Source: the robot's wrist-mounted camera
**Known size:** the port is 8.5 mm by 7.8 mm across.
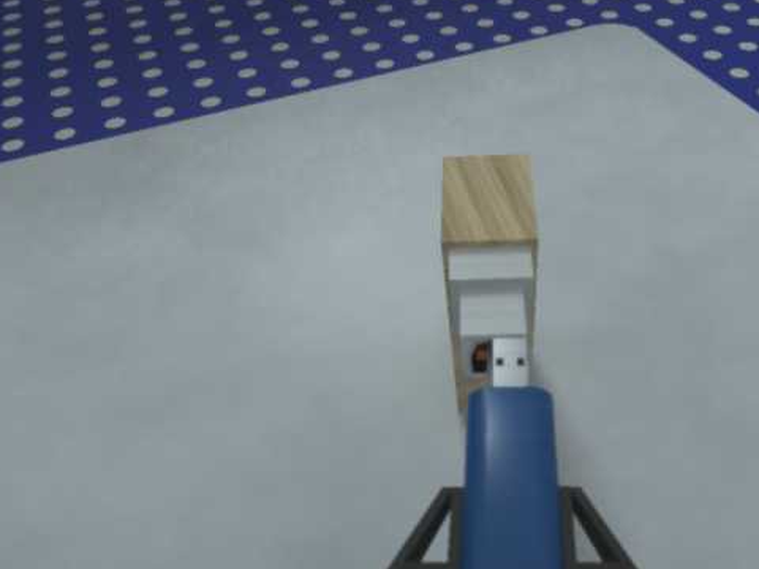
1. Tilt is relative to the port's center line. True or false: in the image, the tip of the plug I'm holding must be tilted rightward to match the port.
False

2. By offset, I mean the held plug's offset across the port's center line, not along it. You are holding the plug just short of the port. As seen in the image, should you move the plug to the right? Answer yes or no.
No

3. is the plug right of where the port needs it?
yes

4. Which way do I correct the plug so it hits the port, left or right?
left

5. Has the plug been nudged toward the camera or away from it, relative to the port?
Toward it

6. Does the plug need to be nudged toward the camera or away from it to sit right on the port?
Away from it
